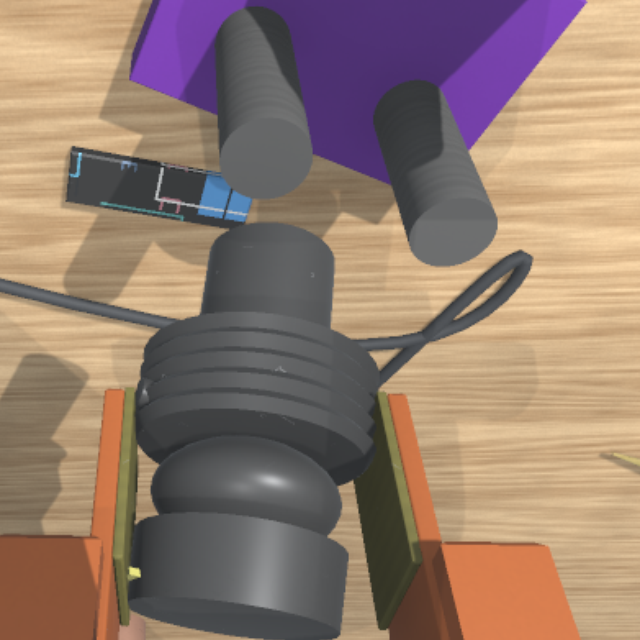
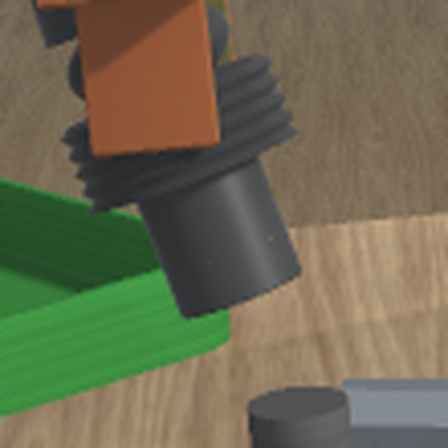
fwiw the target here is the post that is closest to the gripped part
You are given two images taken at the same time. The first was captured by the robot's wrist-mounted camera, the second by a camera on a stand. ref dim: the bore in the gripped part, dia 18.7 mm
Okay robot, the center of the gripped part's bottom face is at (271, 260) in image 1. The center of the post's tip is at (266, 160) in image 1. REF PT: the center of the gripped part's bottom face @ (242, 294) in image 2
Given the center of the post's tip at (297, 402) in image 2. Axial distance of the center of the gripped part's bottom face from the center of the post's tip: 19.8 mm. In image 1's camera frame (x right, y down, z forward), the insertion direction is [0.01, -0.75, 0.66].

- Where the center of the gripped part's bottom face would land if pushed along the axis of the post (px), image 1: (264, 193)
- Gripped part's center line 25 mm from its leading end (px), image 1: (257, 388)
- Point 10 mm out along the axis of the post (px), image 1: (269, 192)
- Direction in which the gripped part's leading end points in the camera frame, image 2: [0.36, 0.93, 0.02]
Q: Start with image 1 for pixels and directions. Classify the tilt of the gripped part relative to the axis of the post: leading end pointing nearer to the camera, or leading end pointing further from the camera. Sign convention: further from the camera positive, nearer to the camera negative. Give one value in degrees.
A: -14
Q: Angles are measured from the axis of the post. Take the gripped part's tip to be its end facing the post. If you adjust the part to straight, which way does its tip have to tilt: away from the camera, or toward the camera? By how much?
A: Away from the camera, 14 degrees
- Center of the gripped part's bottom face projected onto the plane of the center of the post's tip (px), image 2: (254, 406)
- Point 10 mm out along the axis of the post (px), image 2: (291, 346)
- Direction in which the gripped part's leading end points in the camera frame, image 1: [0.14, -0.89, 0.43]
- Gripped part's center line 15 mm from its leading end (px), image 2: (209, 211)
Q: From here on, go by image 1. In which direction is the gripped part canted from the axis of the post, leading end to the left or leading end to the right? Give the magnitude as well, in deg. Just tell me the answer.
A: 10 degrees right
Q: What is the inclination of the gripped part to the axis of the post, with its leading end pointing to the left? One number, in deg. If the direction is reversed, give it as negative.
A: -10
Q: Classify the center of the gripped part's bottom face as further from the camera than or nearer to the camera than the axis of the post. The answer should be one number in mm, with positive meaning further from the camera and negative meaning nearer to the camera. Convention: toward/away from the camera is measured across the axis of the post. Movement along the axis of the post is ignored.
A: +7.3
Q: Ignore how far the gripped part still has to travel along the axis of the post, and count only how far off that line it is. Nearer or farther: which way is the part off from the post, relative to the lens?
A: Farther
